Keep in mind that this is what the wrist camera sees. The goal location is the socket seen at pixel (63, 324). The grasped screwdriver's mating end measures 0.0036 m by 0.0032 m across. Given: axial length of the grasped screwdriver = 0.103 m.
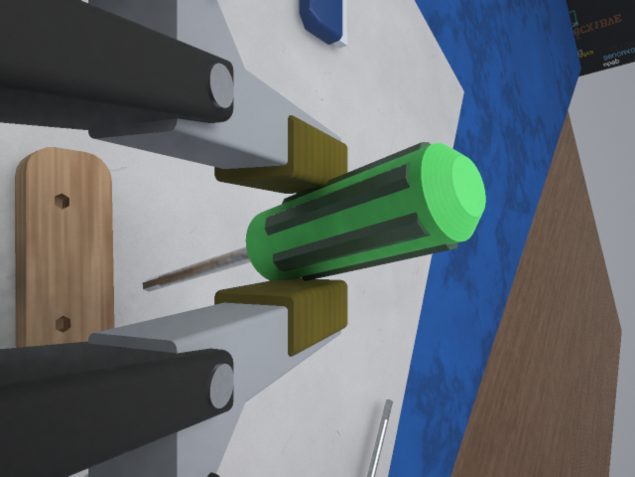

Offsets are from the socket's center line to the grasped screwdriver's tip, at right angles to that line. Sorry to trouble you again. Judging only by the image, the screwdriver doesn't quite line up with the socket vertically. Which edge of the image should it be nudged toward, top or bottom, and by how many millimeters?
Bottom, 11 mm
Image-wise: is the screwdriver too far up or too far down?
Too far up
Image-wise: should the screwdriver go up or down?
Down
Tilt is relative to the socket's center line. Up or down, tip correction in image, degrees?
Up 6°
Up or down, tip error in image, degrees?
Down 6°
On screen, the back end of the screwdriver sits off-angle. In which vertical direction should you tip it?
Down
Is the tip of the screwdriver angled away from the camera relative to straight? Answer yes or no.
yes
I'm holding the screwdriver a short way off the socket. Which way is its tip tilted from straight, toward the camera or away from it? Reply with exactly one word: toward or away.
away
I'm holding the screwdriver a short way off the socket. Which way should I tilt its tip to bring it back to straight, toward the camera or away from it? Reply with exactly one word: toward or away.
toward
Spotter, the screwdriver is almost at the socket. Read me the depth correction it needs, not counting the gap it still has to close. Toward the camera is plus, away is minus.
+19 mm
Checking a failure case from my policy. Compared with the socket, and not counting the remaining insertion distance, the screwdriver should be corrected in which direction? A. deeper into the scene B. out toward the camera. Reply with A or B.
B
